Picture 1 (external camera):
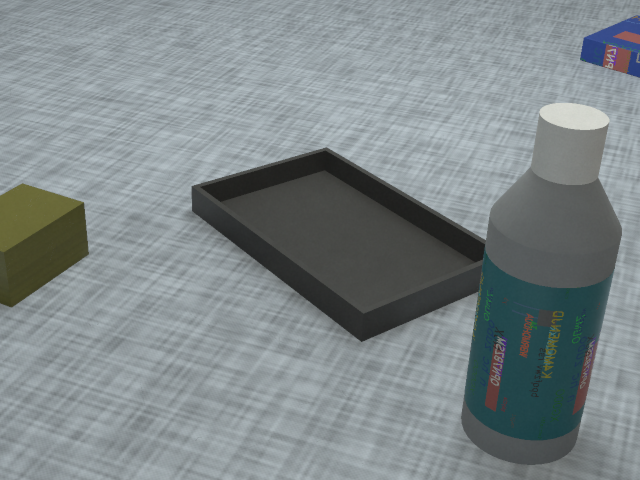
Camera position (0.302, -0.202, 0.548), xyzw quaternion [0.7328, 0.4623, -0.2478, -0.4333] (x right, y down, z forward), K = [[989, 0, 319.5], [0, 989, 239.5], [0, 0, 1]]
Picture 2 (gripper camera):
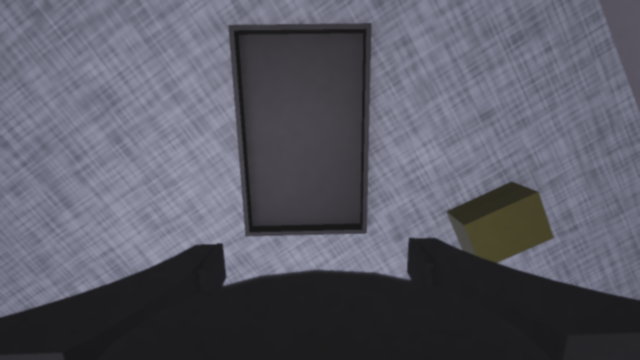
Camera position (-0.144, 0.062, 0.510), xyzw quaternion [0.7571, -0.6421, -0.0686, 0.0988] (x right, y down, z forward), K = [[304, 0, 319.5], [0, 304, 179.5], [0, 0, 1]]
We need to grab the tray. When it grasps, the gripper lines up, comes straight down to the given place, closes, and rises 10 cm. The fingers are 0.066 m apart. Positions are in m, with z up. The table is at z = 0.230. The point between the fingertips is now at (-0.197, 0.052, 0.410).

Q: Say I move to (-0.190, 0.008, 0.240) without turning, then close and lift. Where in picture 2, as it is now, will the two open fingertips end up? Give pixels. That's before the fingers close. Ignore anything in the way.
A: (327, 167) and (399, 165)

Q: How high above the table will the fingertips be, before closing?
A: 0.010 m

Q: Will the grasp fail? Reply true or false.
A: false
